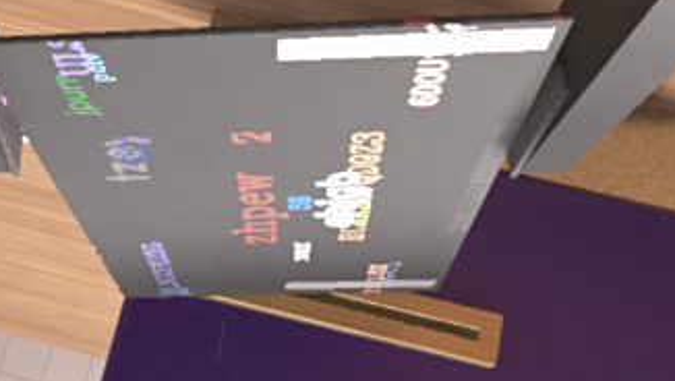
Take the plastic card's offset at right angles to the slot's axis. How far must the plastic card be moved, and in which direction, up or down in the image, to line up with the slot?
0.8 mm up

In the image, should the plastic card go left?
No

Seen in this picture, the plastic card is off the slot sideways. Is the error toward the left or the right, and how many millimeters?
Toward the left, 10.0 mm

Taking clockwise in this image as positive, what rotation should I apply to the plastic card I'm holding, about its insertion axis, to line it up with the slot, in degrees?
+14°

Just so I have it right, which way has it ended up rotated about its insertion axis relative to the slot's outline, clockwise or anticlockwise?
Anticlockwise

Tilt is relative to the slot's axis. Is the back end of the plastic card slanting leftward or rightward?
It slants leftward.

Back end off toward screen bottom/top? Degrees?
Toward screen top, 3°

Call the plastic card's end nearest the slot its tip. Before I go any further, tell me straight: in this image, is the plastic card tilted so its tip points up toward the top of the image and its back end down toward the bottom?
No
